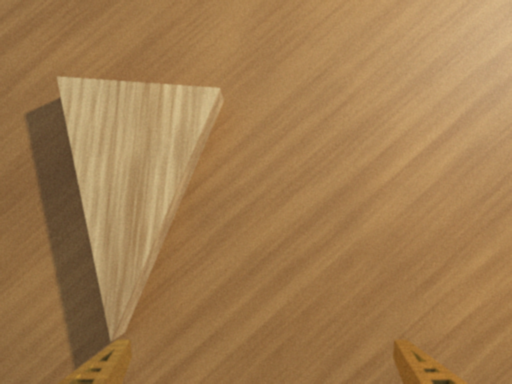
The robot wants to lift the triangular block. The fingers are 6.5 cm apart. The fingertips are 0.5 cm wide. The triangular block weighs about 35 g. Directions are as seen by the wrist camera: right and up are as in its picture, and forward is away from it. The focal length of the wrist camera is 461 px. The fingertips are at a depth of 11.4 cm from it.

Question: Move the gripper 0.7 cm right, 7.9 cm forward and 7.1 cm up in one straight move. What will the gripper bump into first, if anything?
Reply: The triangular block

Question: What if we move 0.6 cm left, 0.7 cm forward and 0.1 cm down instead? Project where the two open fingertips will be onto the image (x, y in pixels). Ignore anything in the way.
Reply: (114, 341) and (361, 342)

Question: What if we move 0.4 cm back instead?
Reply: (126, 353) and (398, 354)

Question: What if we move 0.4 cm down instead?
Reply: (131, 366) and (393, 366)

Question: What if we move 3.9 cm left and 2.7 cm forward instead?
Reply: (29, 318) and (240, 318)

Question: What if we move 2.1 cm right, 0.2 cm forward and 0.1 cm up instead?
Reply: (218, 340) and (475, 340)
